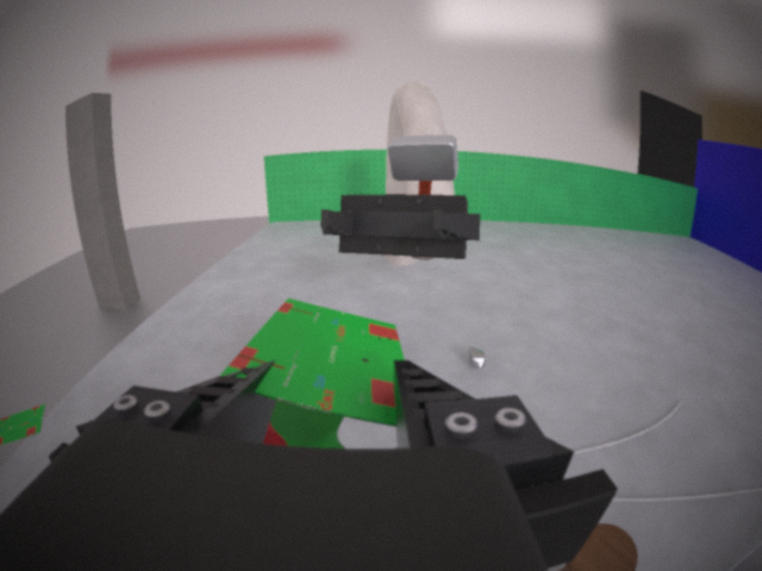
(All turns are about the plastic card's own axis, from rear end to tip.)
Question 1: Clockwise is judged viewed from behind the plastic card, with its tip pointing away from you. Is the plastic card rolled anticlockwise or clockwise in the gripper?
clockwise
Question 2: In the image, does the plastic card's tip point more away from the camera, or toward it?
away
